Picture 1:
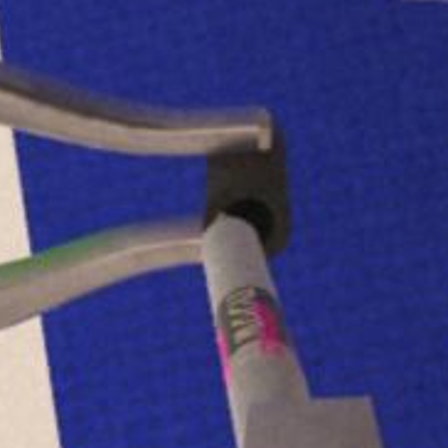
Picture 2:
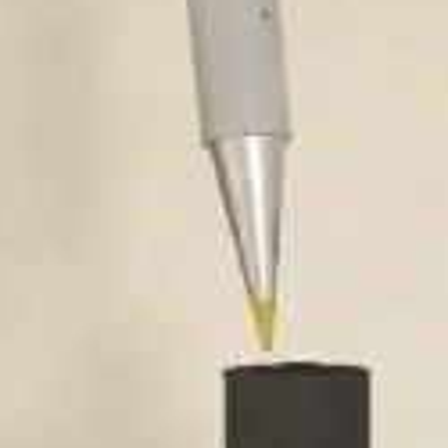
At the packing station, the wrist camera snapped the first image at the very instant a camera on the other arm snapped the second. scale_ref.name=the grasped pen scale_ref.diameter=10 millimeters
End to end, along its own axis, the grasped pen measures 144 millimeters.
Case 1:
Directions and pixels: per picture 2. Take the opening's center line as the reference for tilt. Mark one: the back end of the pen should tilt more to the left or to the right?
right
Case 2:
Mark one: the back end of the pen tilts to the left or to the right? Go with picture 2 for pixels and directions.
left
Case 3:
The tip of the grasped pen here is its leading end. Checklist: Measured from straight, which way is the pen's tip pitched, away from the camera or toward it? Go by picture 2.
The tip is pitched 5° toward the camera.
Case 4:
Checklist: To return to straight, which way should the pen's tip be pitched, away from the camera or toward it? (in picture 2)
The tip should be pitched 5° away from the camera.
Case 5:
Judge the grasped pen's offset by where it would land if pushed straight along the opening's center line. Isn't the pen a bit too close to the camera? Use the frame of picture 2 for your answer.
Yes
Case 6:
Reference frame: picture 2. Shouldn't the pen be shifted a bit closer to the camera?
No
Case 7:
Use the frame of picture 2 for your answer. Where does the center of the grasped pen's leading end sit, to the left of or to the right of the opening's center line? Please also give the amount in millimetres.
3.2 mm left
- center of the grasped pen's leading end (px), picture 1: (222, 215)
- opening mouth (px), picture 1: (247, 224)
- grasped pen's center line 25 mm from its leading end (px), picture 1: (231, 249)
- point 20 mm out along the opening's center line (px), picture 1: (247, 261)
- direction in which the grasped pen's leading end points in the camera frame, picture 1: [-0.08, -0.15, 0.99]
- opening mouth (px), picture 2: (296, 370)
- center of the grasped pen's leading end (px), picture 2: (267, 350)
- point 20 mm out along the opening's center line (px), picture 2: (294, 191)
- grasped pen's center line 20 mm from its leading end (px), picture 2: (249, 167)
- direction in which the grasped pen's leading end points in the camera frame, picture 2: [0.09, 0.99, 0.13]
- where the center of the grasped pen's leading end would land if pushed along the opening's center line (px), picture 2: (268, 374)
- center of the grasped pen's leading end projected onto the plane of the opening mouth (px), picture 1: (222, 211)
